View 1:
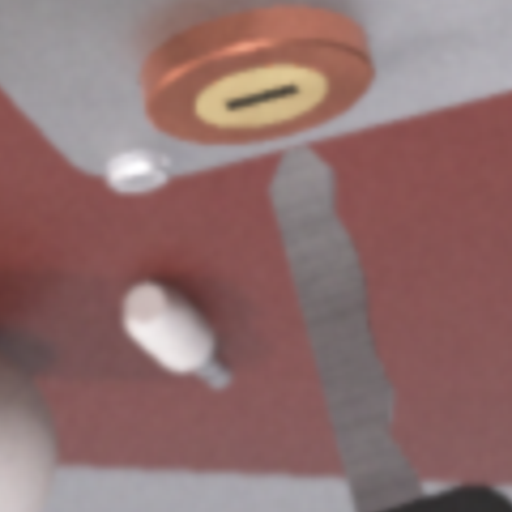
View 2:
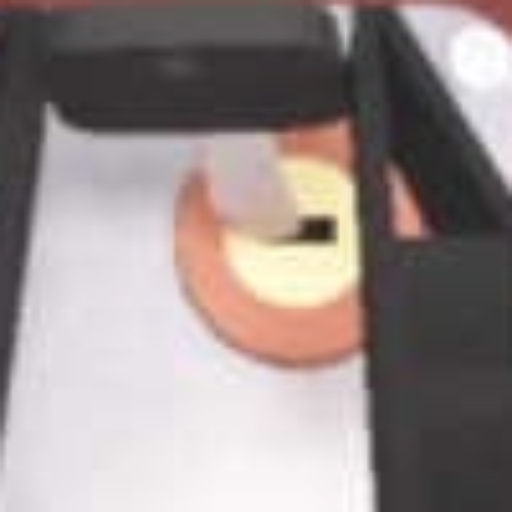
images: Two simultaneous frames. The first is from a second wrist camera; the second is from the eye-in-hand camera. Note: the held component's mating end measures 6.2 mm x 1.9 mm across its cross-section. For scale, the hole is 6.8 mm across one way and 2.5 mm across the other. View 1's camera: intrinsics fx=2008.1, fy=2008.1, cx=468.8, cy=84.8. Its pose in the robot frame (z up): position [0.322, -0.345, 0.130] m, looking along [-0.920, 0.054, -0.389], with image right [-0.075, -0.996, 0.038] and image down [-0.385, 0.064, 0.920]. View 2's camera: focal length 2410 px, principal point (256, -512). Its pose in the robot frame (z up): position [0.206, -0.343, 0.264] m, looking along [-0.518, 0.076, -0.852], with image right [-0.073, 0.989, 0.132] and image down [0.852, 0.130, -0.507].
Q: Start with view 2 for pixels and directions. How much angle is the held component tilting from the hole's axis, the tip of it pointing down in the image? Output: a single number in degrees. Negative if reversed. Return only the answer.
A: 0
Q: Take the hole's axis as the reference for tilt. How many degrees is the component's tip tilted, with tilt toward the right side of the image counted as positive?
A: 4°
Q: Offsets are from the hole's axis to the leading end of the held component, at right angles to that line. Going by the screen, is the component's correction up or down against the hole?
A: The correction is up on the screen.
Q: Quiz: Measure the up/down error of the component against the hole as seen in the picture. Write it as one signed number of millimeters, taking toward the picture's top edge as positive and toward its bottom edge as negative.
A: -1.6 mm
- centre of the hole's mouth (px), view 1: (261, 97)
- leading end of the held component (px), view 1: (297, 151)
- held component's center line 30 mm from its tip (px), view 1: (384, 468)
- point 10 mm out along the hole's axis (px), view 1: (280, 196)
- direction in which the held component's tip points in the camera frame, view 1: [-0.28, -0.87, 0.41]
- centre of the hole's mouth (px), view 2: (298, 231)
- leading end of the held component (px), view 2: (265, 230)
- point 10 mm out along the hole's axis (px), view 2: (294, 200)
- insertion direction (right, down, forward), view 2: [0.05, 0.51, 0.86]
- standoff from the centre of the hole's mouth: 6.9 mm
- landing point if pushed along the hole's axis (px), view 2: (269, 250)
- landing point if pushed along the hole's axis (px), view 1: (283, 83)
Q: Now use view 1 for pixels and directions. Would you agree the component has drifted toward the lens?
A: Yes
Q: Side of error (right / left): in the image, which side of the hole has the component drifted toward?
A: Right
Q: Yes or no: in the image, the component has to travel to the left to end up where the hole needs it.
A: Yes
